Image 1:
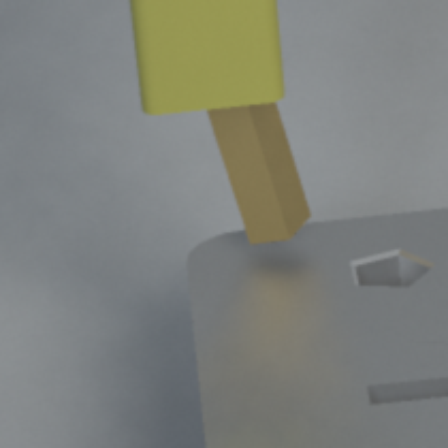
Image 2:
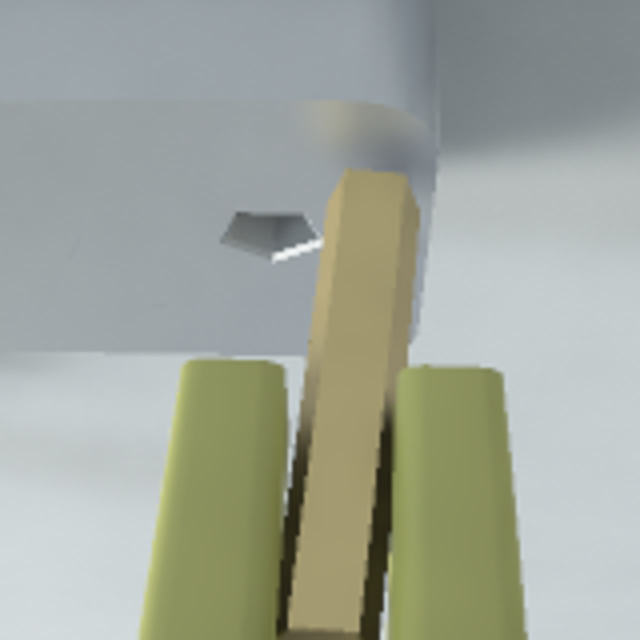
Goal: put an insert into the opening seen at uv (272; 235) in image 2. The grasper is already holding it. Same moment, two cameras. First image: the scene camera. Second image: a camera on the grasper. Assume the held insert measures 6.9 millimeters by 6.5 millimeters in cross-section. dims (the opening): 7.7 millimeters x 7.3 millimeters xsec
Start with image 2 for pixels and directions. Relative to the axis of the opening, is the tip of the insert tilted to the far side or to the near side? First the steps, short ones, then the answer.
If it were straight, the insert would be seen about 60° from end-on
It's seen about 49° from end-on
Its tail end leans 60 - 49 = 11° to the near side, so its tip points to the far side
=> Far side

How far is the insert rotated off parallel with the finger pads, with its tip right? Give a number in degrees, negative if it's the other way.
4

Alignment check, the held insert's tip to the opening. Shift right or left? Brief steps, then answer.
Tip at (374, 196), opening at (272, 235)
Gap along the axis ≈ 2.1 mm
Pushed straight in, it lands at (374, 171)
Its miss has a component of 100.6 px right
Scale that way ≈ 13.01 px/mm
Offset = 100.6 / 13.01 = 7.7 mm
=> Left

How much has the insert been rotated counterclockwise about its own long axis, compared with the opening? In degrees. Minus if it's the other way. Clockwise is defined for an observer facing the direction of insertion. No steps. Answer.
0

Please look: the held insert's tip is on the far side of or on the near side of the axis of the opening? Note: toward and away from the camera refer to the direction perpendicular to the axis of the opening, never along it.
Near side

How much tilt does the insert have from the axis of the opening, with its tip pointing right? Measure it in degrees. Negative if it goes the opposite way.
5

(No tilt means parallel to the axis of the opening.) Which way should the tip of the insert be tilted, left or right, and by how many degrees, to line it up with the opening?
Left, 5 degrees
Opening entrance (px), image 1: (390, 269)
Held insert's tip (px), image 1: (277, 226)
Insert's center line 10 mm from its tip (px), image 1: (250, 142)
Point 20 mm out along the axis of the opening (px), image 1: (376, 80)
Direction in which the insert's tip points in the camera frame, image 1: [0.29, 0.77, 0.56]
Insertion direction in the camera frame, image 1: [0.10, 0.85, 0.52]
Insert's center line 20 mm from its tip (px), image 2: (348, 426)
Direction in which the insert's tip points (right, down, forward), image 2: [0.15, -0.88, 0.44]
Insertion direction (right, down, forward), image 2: [0.06, -0.96, 0.27]
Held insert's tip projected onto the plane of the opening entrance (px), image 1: (278, 245)

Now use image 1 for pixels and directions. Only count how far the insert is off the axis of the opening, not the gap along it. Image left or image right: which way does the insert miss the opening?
Image left
